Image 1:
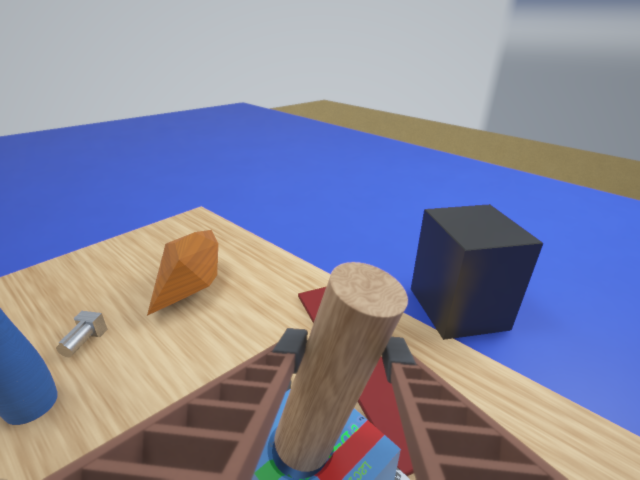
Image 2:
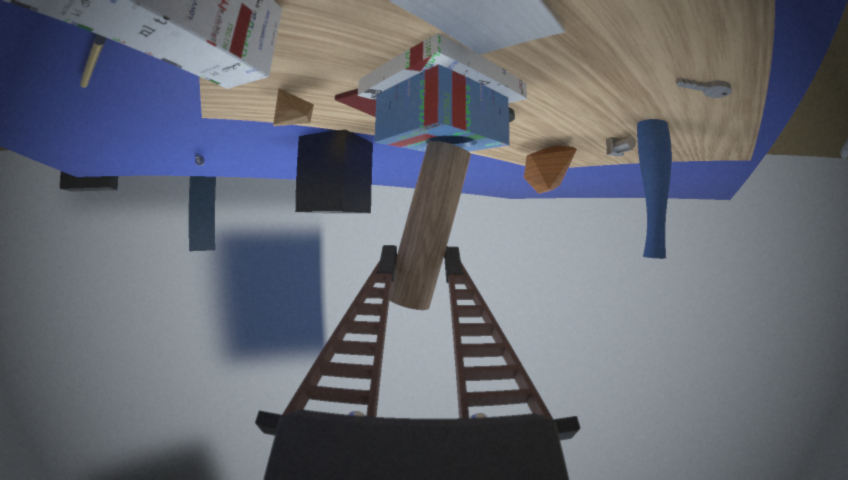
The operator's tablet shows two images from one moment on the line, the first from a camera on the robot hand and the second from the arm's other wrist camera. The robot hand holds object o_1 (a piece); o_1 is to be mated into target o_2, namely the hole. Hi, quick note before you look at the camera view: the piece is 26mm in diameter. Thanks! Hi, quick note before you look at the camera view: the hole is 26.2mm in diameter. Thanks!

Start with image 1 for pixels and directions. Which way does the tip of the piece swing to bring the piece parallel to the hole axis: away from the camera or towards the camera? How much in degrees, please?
3° towards
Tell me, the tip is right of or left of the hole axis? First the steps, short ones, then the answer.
Tip at (303, 440), hole at (300, 446)
Gap along the axis ≈ 4.4 mm
Pushed straight in, it lands at (303, 446)
Its miss has a component of 2.4 px right
Scale that way ≈ 2.21 px/mm
Offset = 2.4 / 2.21 = 1.1 mm
Answer: right
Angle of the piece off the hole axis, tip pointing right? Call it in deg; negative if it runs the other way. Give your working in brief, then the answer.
Tip at (303, 440)
50 mm back along its center line: (333, 369)
If it were straight, that would be at (301, 362)
The difference has a component of 31.5 px right
At about 2.64 px/mm, that's 31.5 / 2.64 = 11.9 mm
Its back end leans asin(11.9 / 50) = 14° that way, so its tip points left
Answer: -14
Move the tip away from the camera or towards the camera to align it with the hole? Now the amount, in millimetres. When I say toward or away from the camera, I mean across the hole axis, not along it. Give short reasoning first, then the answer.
Image 1: tip at (303, 440), hole at (300, 446)
Image 2: tip at (449, 149), hole at (451, 142)
Let g be the gap along the axis, d the offset away from image 1's camera, and s the offset to the right in image 1
s ≈ 1.1 mm
In image 1 it looks 2.1 mm out along the axis: 0.51 g + 0.86 d = 2.1
In image 2 it looks 4.3 mm out along the axis: 0.97 g + 0.24 d + 0.02 s = 4.3
Solving: g = 4.5 mm, d = -0.2 mm
Answer: 0.2 mm away
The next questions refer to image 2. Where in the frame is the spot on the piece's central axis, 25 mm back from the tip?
(438, 190)
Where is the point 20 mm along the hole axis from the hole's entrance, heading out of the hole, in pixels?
(451, 175)
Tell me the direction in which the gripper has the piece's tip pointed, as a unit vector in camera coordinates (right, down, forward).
[0.26, -0.96, -0.05]
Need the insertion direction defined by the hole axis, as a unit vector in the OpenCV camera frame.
[0.02, -1.00, -0.06]
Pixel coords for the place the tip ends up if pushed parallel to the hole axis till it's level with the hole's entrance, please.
(449, 141)
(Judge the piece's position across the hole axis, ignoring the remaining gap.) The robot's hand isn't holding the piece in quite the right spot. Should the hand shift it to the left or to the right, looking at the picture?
It should shift it to the right.
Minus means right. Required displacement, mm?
-1.1 mm
